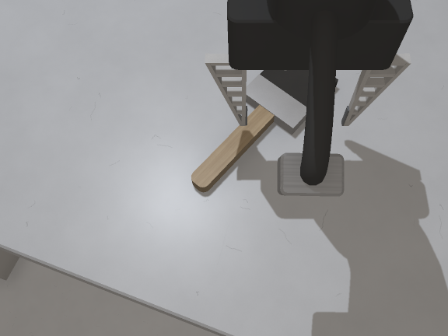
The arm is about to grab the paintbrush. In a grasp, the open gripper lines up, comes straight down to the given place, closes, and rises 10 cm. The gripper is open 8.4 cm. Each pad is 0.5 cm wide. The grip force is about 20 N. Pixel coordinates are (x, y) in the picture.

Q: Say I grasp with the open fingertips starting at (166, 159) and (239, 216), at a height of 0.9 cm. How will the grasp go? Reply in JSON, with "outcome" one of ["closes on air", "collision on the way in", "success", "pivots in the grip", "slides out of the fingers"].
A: {"outcome": "slides out of the fingers"}
